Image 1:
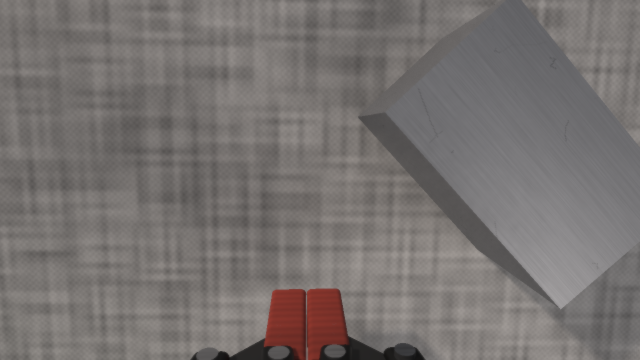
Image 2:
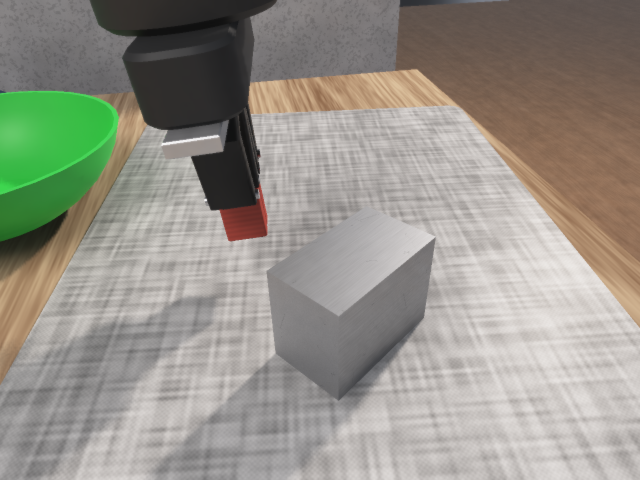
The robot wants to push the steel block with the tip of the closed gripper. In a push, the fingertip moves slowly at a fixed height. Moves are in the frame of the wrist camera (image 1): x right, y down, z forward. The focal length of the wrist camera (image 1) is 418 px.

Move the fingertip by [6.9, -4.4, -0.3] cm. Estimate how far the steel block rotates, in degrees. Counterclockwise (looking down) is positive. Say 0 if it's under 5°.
48

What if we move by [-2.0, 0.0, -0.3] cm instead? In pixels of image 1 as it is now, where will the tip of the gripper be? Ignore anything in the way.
[236, 323]
